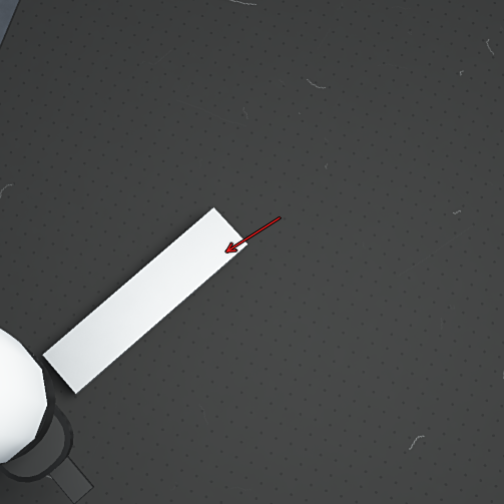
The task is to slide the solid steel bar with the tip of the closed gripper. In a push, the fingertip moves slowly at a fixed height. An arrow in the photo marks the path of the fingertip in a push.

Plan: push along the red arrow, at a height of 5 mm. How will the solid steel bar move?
It slides along with almost no turn.
